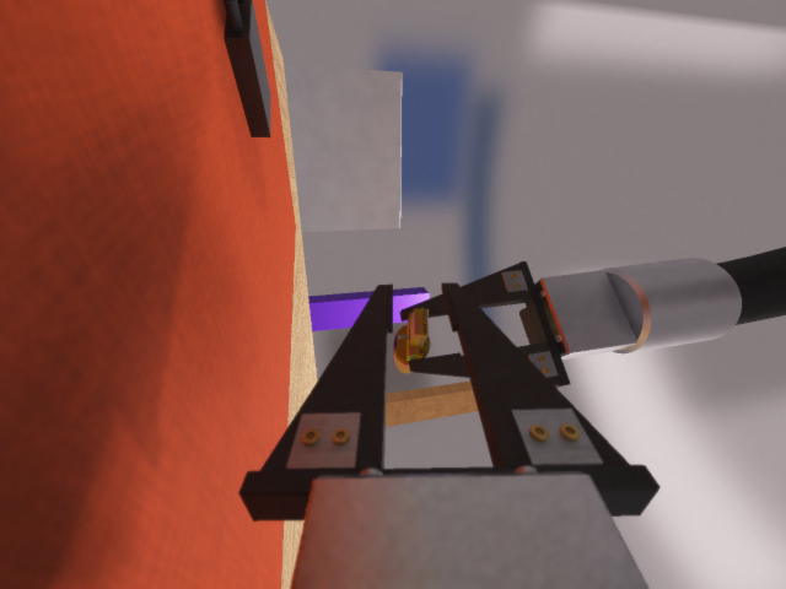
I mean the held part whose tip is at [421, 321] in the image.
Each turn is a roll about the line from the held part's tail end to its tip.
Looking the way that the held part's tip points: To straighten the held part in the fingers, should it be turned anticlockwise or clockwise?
clockwise
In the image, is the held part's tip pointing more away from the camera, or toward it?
toward
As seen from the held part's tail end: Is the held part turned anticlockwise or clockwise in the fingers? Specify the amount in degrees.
anticlockwise, 12°
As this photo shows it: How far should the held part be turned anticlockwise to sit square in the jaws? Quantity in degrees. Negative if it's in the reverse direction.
12
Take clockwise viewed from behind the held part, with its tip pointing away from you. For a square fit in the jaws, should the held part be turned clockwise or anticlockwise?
clockwise
